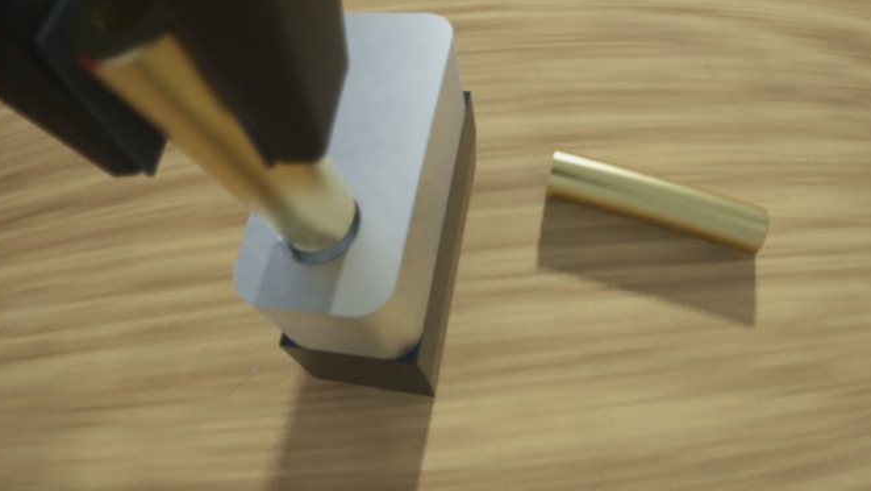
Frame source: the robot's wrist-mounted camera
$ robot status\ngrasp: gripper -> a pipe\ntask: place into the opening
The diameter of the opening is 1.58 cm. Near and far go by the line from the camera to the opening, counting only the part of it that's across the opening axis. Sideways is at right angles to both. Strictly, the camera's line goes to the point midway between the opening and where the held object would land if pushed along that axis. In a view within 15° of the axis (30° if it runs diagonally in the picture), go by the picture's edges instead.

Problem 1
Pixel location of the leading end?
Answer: [315, 211]

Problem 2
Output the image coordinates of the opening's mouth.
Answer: [318, 224]

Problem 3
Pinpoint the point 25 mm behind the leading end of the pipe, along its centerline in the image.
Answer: [269, 160]

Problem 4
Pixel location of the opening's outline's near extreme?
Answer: [337, 253]

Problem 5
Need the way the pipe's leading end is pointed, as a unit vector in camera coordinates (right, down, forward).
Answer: [0.05, 0.11, 0.99]

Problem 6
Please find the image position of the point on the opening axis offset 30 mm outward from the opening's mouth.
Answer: [259, 137]

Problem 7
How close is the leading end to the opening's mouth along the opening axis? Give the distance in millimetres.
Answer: 3 mm

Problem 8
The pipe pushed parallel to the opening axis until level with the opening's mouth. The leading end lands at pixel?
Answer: [319, 219]

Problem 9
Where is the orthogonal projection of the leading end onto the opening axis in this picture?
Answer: [313, 217]

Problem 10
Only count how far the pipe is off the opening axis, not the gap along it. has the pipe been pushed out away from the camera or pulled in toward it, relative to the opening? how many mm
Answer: pushed out away from the camera, 1 mm

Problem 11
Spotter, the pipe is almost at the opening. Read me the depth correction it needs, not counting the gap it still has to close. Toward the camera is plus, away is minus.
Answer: +1 mm

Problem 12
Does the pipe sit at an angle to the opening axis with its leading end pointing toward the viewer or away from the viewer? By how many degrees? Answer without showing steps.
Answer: 9 degrees away

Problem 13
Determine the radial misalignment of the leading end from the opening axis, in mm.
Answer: 1
